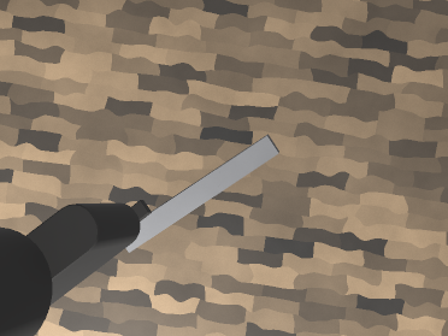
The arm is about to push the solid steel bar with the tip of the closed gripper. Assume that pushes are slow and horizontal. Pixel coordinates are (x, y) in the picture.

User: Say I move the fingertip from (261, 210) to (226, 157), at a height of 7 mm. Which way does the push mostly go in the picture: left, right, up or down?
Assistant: up

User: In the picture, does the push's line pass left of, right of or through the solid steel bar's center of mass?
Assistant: Right of it

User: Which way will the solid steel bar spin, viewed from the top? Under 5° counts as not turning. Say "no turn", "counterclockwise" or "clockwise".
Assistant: counterclockwise
